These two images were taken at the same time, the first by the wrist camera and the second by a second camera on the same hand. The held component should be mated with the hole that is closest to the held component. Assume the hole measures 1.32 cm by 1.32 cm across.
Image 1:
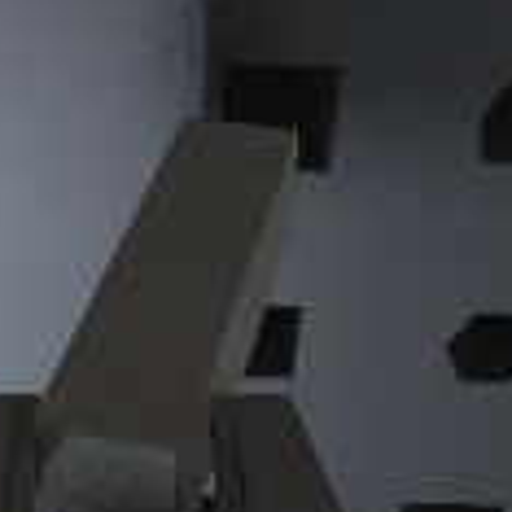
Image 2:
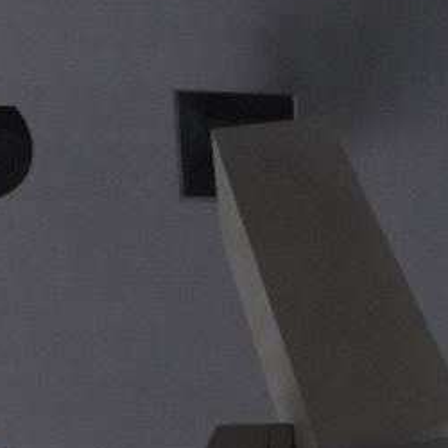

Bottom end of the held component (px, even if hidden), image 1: x=238, y=173
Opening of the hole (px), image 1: x=276, y=121
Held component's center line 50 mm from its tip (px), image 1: x=126, y=446
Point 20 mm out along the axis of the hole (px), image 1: x=290, y=211
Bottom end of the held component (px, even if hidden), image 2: x=272, y=173
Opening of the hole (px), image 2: x=237, y=149
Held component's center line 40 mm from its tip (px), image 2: x=353, y=382
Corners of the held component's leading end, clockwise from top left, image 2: x=216, y=131, x=320, y=119, x=324, y=212, x=225, y=224
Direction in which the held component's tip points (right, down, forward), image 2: [-0.25, -0.64, 0.72]
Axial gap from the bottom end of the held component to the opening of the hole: 9.0 mm
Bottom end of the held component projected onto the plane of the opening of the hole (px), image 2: x=277, y=136
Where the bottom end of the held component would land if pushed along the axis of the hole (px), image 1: x=234, y=134
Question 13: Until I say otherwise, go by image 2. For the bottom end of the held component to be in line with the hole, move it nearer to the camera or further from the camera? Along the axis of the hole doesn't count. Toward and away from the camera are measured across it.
Further
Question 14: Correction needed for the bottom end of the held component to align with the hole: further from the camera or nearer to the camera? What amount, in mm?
Further, 2.6 mm
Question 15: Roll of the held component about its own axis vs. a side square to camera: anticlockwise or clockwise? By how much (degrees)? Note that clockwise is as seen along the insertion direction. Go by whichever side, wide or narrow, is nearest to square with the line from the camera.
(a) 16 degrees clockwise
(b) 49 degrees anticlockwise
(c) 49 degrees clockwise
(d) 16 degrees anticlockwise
a
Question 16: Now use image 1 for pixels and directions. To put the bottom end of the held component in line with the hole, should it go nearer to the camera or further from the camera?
Nearer
